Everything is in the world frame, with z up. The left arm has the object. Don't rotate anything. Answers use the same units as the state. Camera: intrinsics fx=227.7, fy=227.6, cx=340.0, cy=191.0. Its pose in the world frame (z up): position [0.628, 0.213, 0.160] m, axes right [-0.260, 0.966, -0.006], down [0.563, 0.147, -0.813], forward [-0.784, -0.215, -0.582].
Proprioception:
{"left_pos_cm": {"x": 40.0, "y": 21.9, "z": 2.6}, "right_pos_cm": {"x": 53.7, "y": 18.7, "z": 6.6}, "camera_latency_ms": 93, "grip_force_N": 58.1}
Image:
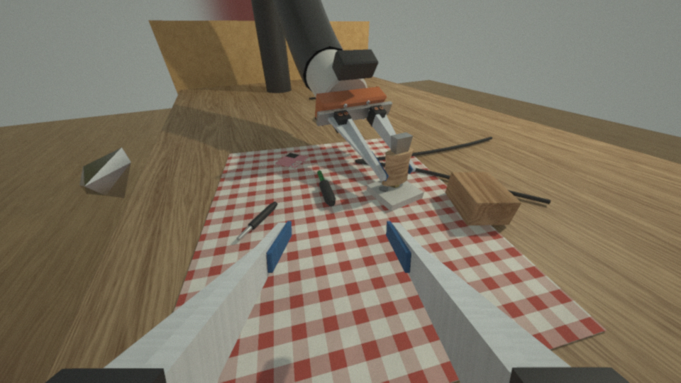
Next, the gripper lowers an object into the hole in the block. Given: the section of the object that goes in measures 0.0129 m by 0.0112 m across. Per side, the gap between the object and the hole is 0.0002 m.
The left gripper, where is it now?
{"x": 40.0, "y": 21.9, "z": 2.6}
